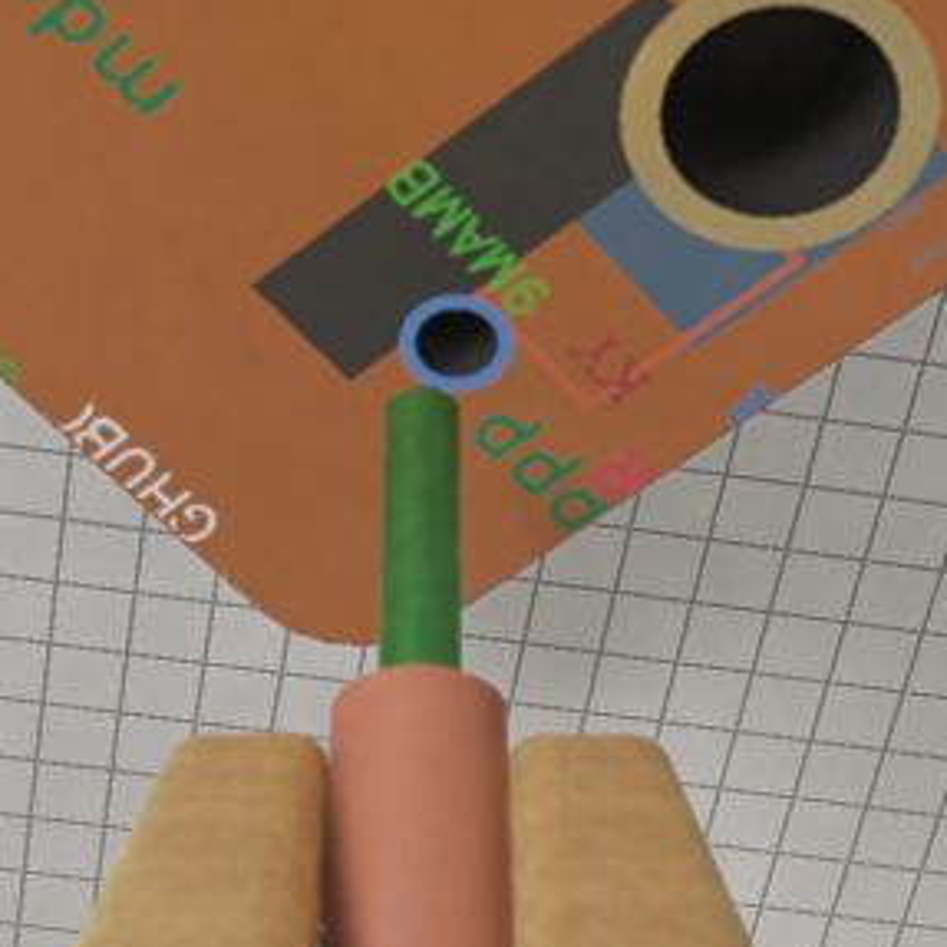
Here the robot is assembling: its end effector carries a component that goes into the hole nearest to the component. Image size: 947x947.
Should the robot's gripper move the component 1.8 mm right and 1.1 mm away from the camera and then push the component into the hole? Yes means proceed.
No. Tilt the component's rear end 18° toward the camera, pivoting on its tip. Then make that move, and slide it straight in.
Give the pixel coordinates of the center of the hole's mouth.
(456, 343)
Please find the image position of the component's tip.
(422, 401)
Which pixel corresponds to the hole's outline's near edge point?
(457, 307)
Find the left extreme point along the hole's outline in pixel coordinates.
(414, 342)
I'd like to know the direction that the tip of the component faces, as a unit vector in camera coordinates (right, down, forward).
[0.00, -0.67, 0.74]
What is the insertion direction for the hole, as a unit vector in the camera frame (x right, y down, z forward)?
[0.00, -0.41, 0.91]
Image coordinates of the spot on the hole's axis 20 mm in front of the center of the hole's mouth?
(456, 578)
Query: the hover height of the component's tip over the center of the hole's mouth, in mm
7.1
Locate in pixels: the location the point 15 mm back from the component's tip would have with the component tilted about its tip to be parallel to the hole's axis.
(418, 590)
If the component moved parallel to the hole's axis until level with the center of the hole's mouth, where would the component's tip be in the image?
(424, 326)
